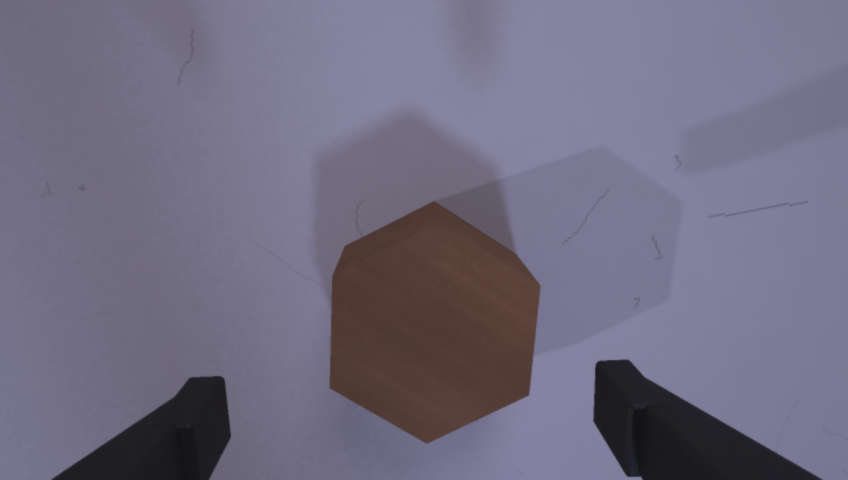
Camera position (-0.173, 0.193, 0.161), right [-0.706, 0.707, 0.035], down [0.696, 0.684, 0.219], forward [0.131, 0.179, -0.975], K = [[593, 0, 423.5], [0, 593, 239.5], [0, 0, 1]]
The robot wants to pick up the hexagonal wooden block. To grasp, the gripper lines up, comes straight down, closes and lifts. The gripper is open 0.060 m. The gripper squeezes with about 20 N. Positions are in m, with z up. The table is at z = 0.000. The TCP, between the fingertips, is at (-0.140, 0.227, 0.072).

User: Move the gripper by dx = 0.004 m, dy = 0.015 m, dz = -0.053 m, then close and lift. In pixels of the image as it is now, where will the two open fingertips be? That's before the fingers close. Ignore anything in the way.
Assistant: (323, 351) and (556, 341)

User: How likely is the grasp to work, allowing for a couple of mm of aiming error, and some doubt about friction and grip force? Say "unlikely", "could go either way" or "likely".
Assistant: likely
